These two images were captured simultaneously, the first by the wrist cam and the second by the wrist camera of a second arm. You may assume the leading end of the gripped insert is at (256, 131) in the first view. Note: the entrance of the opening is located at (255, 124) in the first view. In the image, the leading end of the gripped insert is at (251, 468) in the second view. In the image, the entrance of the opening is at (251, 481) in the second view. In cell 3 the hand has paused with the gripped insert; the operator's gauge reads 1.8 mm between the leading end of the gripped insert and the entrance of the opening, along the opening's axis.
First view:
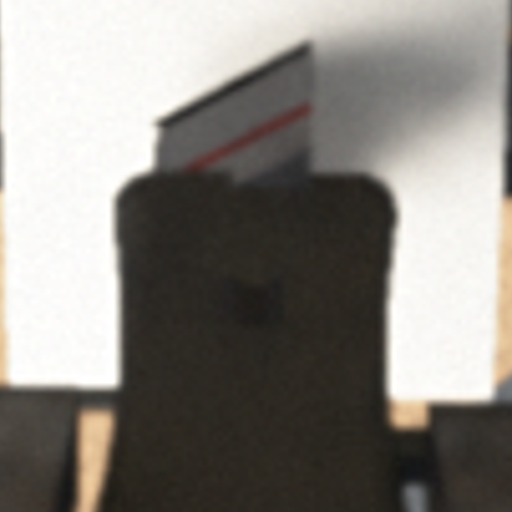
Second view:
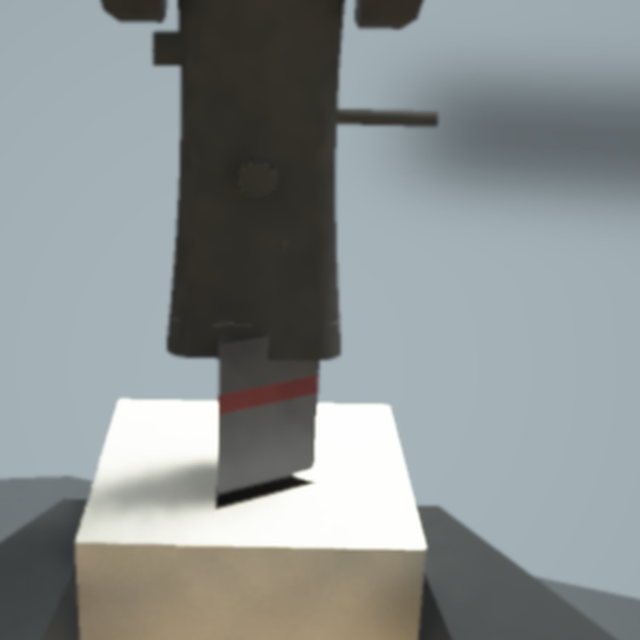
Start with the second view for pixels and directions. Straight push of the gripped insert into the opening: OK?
Yes. It's lined up and straight, so push it straight in.
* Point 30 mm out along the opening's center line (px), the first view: (253, 288)
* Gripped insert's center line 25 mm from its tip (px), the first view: (254, 268)
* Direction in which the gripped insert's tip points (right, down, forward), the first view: [0.00, -0.35, 0.94]
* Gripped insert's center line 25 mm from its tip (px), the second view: (255, 279)
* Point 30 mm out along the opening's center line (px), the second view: (256, 254)
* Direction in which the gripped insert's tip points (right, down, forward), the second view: [-0.03, 0.93, 0.37]
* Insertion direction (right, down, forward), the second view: [-0.03, 0.93, 0.38]
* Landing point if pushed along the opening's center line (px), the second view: (251, 481)
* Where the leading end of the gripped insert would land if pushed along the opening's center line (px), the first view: (256, 123)
